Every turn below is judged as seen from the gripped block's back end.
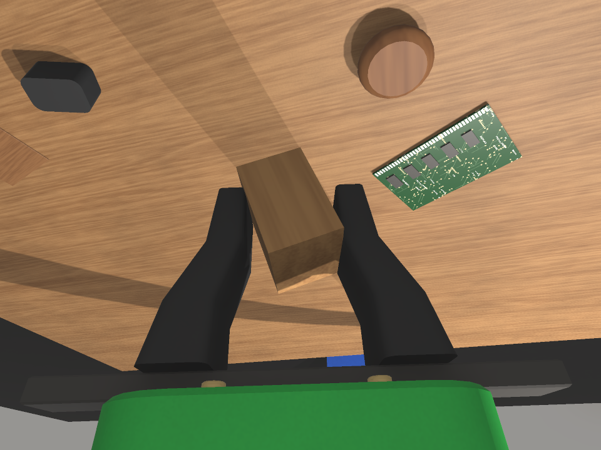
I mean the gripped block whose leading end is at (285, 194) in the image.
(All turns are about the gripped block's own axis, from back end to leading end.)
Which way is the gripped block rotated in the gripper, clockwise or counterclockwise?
clockwise
